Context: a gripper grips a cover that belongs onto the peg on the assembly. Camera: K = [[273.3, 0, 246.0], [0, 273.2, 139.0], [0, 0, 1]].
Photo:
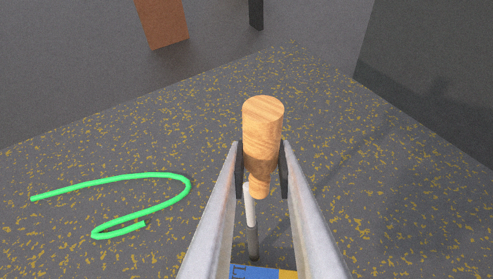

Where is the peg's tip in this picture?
x=248, y=184
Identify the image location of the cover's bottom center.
x=258, y=190
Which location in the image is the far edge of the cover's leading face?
x=258, y=182
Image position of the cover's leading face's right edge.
x=269, y=190
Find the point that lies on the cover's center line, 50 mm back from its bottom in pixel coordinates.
x=262, y=130
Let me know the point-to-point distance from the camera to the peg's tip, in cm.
16.6 cm
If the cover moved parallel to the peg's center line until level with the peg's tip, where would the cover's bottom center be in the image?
x=258, y=191
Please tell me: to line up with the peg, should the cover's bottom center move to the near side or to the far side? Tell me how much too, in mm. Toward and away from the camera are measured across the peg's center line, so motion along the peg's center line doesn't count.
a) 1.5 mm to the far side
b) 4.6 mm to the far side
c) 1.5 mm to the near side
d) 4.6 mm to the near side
b
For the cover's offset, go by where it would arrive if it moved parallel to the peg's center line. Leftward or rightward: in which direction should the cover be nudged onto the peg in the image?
Leftward
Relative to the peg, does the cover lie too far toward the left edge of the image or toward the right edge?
It lies too far toward the right edge.
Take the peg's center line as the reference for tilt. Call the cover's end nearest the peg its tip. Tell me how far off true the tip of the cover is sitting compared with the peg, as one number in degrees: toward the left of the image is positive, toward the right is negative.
2.6°
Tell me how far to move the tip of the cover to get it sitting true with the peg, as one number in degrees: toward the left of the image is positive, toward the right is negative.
-2.6°
